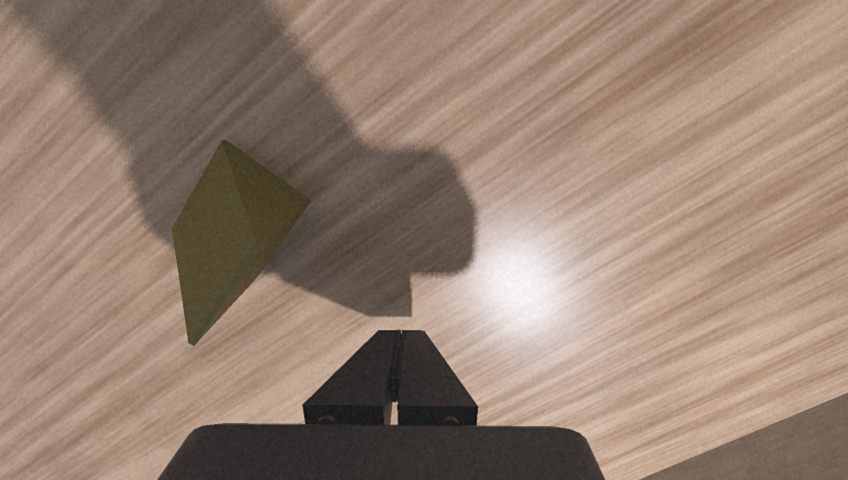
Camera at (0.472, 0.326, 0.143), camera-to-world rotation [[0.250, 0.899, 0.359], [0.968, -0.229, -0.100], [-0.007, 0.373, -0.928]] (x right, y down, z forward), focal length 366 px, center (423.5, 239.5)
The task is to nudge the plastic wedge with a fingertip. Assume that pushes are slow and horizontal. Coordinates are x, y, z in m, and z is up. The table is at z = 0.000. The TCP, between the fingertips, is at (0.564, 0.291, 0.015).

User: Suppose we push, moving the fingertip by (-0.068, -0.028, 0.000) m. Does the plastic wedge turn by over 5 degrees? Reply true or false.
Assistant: true
